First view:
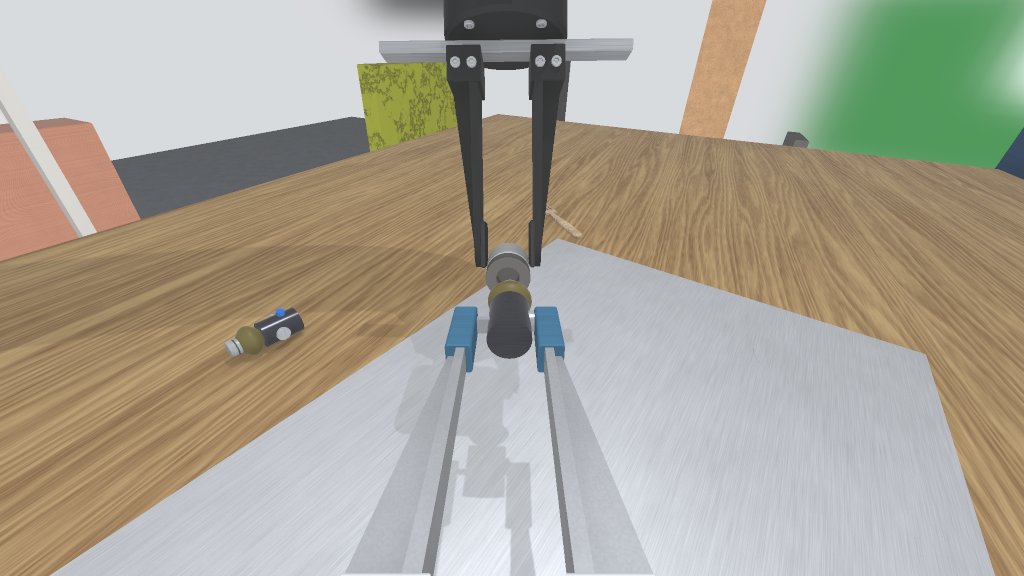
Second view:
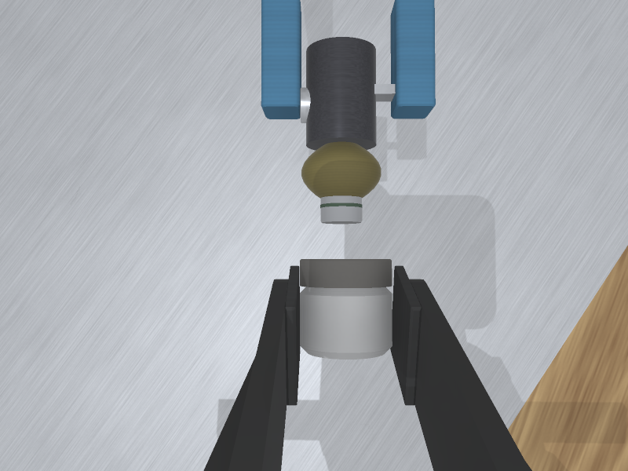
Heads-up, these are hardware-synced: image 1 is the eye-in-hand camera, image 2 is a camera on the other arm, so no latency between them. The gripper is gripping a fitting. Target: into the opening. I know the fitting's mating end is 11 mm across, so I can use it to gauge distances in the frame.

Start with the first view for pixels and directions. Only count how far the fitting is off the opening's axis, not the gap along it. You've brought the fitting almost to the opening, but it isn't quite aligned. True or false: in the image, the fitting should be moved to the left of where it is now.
True

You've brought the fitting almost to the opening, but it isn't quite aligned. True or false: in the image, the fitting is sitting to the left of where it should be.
False

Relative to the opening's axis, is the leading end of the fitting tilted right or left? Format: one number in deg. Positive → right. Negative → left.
0.0
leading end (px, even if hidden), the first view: (509, 288)
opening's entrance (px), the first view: (508, 278)
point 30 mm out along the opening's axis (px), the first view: (507, 306)
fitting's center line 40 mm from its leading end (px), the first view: (509, 332)
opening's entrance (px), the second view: (345, 259)
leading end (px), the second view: (341, 222)
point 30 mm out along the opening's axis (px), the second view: (345, 144)
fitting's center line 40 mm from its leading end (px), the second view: (341, 72)
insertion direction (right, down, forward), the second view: [0.00, 1.00, -0.04]
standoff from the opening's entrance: 0.0096 m
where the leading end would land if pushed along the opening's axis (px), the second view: (341, 259)
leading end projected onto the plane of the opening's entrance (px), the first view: (510, 280)

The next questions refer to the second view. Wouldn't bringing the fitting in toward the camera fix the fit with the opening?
Yes

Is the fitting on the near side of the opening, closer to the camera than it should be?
No

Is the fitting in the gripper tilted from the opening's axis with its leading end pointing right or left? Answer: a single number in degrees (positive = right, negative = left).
0.0
